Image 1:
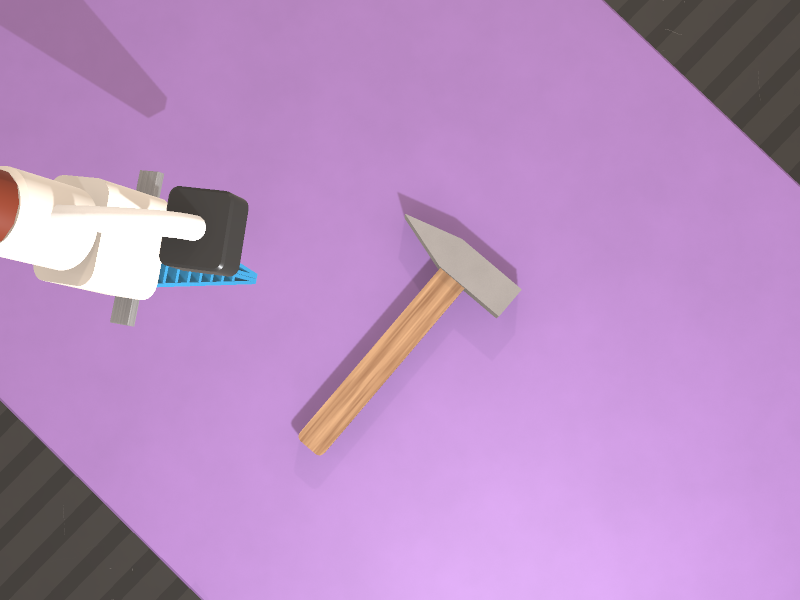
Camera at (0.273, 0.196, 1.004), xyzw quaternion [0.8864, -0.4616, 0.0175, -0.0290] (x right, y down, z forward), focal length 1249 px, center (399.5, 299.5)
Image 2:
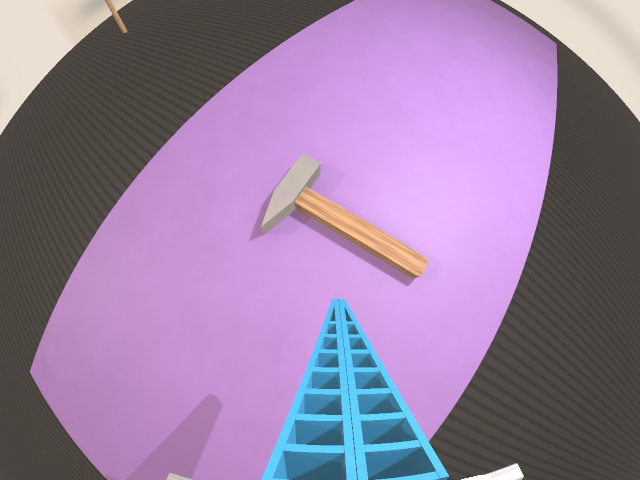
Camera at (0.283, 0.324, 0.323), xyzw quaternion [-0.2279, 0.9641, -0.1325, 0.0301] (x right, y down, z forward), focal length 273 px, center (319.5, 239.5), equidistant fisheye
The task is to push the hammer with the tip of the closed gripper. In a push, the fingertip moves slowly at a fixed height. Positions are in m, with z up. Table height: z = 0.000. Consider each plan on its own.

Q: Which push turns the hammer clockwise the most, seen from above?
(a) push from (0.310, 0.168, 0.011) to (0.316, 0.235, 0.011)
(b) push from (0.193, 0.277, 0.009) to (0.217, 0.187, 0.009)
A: (a)

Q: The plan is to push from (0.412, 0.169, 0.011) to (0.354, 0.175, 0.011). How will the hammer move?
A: It slides, and turns clockwise by about 45° (seen from above).

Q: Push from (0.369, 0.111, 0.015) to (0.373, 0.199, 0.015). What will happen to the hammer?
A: It slides along with almost no turn.

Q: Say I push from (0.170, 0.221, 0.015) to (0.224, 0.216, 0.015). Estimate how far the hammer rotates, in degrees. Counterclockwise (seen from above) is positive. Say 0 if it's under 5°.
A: 0

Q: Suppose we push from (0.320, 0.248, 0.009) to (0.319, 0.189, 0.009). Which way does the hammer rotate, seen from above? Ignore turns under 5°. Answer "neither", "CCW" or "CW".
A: CCW

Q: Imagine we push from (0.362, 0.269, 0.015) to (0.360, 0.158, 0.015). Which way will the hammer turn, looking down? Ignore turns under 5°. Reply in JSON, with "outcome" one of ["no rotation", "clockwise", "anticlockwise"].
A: {"outcome": "anticlockwise"}

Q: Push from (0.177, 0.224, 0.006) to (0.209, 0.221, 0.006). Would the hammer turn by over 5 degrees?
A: No.

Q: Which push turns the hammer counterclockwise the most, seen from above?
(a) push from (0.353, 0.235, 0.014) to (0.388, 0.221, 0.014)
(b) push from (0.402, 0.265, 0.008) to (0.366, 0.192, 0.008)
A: (b)
